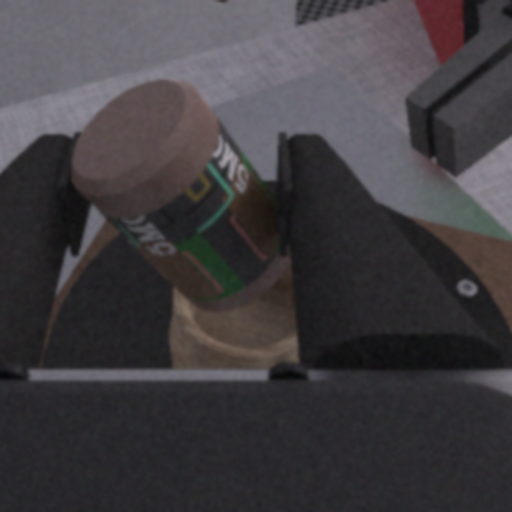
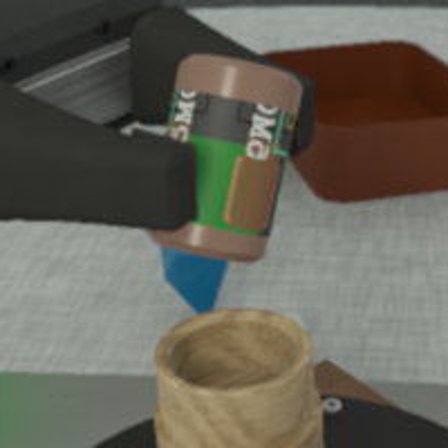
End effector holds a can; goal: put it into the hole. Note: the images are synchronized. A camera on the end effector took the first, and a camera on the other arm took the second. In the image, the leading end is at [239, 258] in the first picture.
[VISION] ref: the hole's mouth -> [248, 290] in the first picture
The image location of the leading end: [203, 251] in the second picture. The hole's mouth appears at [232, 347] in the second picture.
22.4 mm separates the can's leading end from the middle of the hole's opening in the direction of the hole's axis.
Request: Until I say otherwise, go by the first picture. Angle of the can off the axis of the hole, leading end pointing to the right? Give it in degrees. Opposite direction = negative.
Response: 27.6
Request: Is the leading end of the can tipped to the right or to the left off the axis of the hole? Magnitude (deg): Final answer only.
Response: right, 27.6 degrees
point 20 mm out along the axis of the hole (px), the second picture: [226, 272]
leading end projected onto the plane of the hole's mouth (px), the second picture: [211, 334]
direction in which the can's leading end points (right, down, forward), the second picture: [-0.21, 0.95, 0.22]
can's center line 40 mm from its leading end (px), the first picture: [137, 137]
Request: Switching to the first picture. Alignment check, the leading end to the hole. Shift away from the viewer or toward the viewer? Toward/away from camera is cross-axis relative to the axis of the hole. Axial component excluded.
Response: away
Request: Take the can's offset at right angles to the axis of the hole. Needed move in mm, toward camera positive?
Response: -8 mm
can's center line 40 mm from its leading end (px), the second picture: [240, 79]
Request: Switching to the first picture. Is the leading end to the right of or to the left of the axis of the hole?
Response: left
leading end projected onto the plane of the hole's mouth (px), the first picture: [239, 317]
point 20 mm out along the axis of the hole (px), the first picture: [248, 237]
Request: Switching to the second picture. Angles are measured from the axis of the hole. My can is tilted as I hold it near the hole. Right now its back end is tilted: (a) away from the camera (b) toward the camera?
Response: a
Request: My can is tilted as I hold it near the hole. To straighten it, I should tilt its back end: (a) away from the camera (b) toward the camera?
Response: b
